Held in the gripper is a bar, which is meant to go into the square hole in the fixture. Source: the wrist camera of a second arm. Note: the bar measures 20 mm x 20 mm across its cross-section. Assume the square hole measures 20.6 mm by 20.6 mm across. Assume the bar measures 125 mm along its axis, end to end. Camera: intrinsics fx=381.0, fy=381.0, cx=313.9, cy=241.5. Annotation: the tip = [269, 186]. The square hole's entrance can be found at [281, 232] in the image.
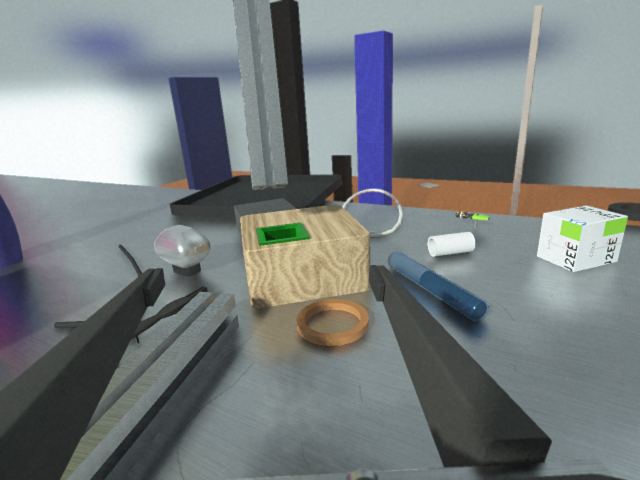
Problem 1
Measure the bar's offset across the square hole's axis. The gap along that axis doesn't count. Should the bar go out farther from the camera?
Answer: No

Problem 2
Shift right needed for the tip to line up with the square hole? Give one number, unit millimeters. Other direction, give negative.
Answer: +4.3

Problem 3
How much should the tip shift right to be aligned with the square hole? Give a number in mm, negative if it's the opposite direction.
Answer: +4.3

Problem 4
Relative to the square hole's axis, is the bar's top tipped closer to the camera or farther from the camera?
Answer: farther
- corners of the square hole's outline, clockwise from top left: [263, 229], [295, 225], [300, 235], [266, 239]
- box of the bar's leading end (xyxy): [252, 183, 287, 190]
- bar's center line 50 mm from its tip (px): [260, 102]
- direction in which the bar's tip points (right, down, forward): [0.10, 0.99, 0.03]
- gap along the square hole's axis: 27.6 mm
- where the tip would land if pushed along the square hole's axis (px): [274, 230]
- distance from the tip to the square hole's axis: 6.5 mm
